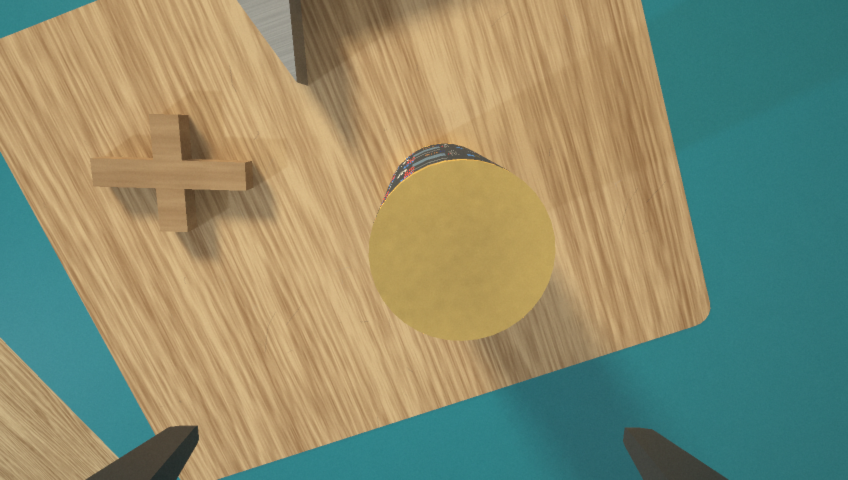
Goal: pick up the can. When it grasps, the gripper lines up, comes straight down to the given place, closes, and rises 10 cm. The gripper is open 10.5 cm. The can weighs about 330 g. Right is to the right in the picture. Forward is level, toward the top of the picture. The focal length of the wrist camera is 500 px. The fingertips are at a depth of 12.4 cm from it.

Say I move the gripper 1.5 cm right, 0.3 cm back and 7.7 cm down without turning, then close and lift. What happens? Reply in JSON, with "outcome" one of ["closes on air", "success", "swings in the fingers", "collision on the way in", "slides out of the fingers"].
{"outcome": "slides out of the fingers"}

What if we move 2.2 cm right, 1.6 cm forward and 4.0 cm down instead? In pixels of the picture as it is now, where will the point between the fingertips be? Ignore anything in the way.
(483, 312)

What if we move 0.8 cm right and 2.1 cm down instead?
(439, 387)

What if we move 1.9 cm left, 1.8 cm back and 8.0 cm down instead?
(367, 353)
